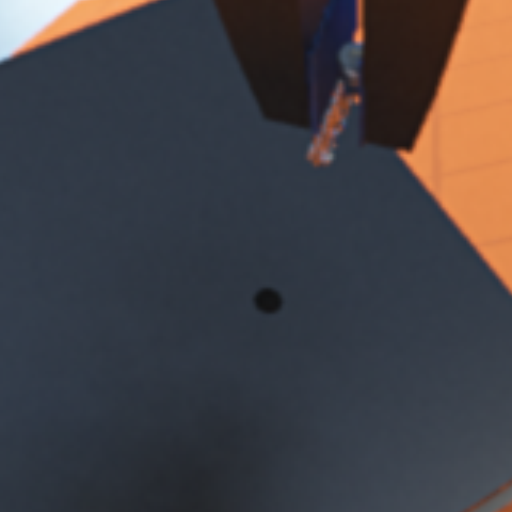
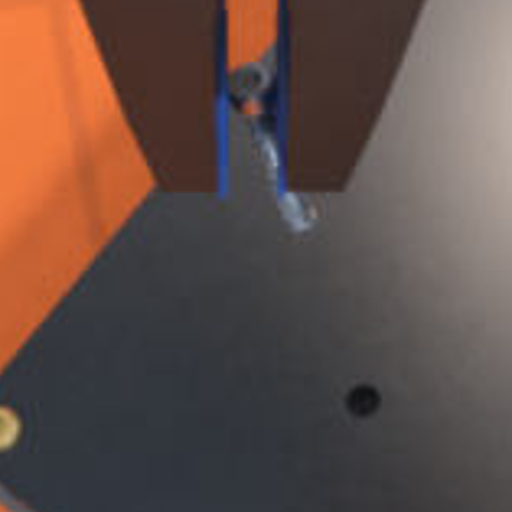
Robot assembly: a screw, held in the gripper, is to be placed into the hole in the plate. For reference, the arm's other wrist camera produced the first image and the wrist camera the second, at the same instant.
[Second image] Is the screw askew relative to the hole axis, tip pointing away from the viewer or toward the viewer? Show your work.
If it were straight, the screw would be seen about 30° from end-on
It's seen about 37° from end-on
Its rear end leans 37 - 30 = 7° away from the viewer, so its tip points toward the viewer
Final answer: Toward
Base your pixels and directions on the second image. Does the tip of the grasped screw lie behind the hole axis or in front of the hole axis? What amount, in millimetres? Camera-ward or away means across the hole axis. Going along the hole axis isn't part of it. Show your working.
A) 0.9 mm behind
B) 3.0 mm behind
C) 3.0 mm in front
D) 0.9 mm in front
The second image: tip at (301, 219), hole at (363, 400)
The first image: tip at (318, 155), hole at (268, 300)
Let g be the gap along the axis, d the offset away from the second image's camera, and s the offset to the right in the second image
s ≈ -0.5 mm
In the second image it looks 19.4 mm out along the axis: 0.4 g + 0.92 d = 19.4
In the first image it looks 18.7 mm out along the axis: 0.51 g - 0.85 d - 0.15 s = 18.7
Solving: g = 41.6 mm, d = 3.0 mm
Final answer: B
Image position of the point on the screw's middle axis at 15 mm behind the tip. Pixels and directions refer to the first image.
(344, 92)
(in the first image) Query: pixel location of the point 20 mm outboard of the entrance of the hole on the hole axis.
(288, 229)
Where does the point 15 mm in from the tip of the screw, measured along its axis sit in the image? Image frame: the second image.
(267, 128)
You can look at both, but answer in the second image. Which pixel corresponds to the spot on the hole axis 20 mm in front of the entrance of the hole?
(342, 333)
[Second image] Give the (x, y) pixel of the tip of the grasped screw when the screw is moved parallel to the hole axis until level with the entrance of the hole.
(352, 380)
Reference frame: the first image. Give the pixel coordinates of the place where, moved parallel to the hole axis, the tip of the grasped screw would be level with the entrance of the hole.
(269, 319)
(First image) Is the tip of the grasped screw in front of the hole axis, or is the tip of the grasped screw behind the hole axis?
In front
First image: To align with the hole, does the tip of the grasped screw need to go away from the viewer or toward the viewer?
Away
